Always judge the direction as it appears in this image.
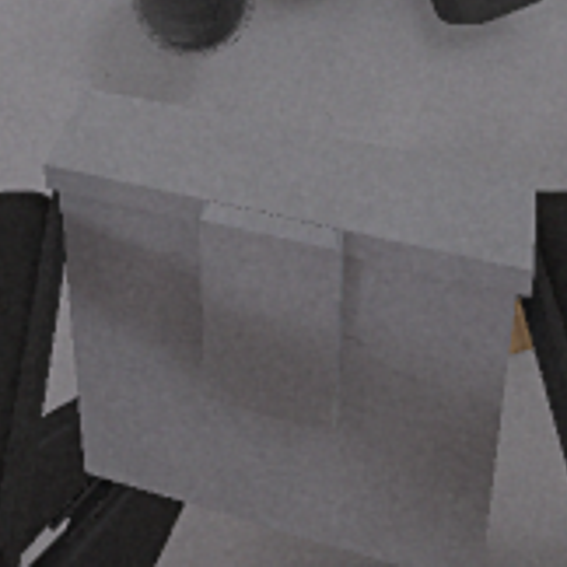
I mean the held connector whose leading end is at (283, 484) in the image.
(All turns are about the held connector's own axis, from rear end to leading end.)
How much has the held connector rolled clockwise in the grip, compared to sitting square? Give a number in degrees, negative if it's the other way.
16
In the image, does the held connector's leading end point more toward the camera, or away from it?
Away
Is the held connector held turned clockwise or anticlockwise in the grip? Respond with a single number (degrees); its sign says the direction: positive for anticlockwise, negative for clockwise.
-16
